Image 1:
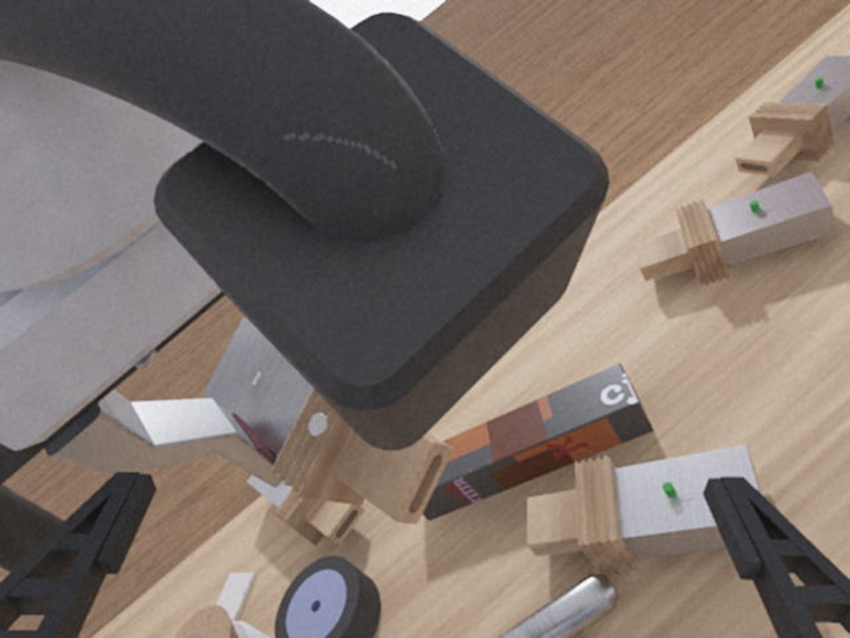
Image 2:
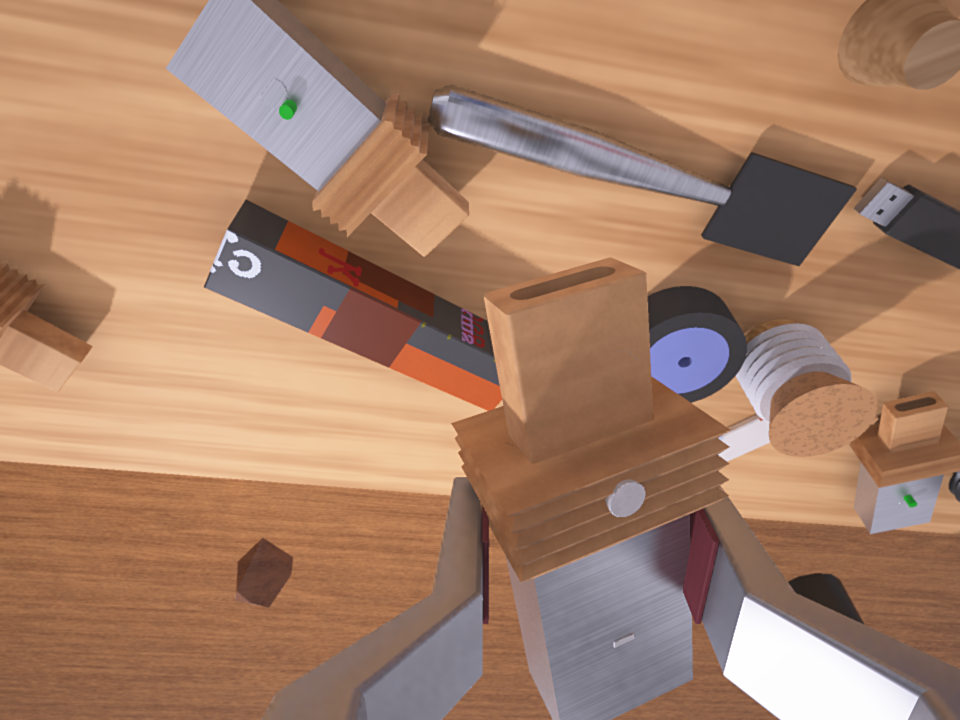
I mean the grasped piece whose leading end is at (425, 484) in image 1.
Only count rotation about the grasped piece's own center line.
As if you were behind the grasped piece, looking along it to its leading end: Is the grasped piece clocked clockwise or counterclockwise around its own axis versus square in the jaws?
Clockwise
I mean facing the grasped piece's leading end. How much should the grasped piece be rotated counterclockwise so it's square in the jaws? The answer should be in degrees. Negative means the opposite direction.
-20
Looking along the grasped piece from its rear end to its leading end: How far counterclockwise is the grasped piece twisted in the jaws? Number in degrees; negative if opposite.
-20
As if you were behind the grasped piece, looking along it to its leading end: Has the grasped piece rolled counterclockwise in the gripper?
No
